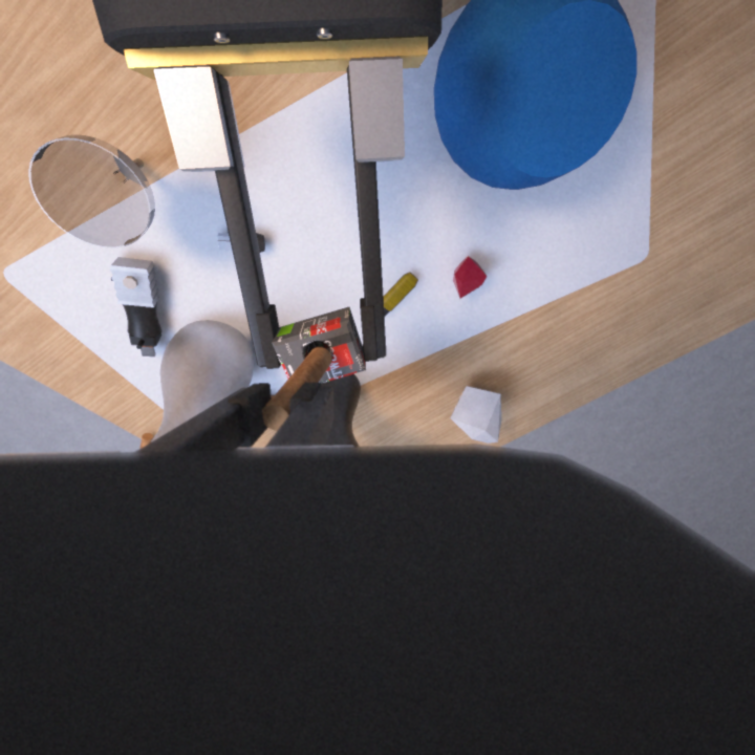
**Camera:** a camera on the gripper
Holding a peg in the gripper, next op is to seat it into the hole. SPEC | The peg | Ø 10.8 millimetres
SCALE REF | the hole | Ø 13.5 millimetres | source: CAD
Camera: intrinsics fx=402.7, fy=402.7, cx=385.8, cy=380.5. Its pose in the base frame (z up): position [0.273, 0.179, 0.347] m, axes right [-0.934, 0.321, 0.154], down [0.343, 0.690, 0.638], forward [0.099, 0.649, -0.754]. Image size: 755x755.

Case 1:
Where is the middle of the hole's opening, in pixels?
[317, 354]

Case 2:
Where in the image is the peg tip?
[321, 358]

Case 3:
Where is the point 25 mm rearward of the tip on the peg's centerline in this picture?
[302, 381]

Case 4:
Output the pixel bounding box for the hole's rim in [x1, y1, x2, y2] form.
[303, 341, 332, 367]

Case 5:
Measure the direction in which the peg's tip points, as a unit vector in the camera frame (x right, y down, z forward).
[0.16, -0.45, 0.88]

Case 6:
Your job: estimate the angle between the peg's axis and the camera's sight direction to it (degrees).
30

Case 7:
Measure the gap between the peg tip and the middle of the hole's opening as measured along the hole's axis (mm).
2.6

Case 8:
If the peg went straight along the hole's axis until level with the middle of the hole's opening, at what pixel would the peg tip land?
[321, 355]

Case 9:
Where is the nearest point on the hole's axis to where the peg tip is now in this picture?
[317, 356]

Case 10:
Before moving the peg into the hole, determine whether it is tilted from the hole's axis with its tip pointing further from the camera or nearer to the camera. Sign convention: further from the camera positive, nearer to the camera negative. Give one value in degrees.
-3

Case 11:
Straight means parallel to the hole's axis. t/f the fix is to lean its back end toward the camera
true

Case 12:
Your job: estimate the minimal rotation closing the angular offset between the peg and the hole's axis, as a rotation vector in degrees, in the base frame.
[-5, -12, -3]

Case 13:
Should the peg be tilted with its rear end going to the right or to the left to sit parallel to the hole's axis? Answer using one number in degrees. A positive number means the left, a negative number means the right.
-13

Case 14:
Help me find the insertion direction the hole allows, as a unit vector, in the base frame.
[0.00, 0.24, -0.97]

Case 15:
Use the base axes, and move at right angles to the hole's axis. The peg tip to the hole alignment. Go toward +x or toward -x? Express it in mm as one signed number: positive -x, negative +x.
-1.2

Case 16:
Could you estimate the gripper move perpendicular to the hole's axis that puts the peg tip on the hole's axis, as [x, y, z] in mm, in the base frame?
[1.2, -1.3, -0.3]

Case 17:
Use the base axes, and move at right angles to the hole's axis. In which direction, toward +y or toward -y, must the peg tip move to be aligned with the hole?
-y
